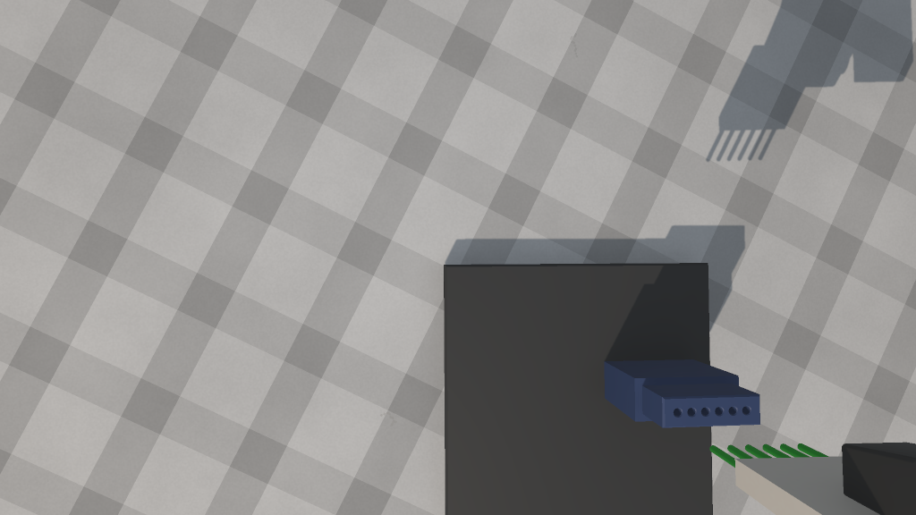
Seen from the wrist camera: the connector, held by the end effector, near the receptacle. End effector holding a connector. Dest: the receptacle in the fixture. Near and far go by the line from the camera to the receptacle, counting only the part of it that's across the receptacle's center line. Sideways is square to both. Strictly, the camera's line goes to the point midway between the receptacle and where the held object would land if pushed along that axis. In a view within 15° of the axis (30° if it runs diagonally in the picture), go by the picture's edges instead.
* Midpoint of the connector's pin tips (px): (757, 447)
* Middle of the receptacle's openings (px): (712, 411)
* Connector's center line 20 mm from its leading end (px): (860, 506)
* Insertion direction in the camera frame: [-0.06, 0.02, 1.00]
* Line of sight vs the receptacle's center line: 38°
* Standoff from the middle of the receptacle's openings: 20.0 mm
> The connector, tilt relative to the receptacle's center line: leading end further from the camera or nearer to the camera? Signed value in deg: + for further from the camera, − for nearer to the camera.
2
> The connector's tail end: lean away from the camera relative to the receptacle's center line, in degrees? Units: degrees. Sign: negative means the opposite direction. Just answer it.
-2
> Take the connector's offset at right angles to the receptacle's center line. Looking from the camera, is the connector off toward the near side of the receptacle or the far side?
Near side
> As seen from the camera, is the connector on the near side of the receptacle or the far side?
near
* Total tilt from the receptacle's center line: 2°
